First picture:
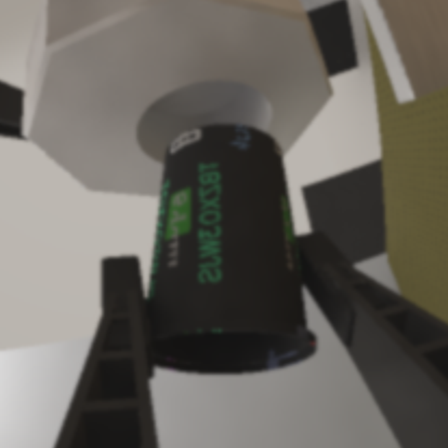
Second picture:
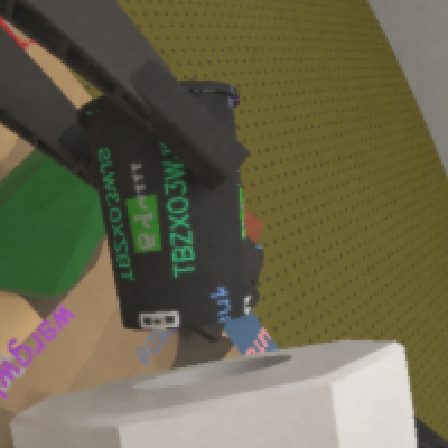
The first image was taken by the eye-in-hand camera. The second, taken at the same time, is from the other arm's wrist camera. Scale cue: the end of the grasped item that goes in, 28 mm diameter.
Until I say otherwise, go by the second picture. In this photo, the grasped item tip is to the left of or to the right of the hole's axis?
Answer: Left

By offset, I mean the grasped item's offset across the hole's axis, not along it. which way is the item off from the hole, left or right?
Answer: left

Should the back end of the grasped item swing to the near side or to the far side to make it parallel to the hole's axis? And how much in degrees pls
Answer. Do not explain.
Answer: Far side, 8.7 deg

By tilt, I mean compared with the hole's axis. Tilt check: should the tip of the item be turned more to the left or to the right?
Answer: right

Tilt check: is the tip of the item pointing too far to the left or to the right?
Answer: left
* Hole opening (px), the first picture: [204, 128]
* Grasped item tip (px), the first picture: [223, 160]
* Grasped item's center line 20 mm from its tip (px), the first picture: [225, 235]
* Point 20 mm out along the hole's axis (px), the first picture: [219, 194]
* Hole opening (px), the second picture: [212, 371]
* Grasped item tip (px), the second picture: [186, 317]
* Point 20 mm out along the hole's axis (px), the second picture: [196, 280]
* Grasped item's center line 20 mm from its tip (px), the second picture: [175, 226]
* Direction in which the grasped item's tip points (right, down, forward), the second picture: [0.13, 0.99, 0.04]
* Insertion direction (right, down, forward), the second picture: [0.17, 0.98, -0.13]
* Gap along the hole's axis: 12.5 mm
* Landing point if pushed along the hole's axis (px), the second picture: [196, 374]
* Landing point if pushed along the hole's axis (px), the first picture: [213, 119]
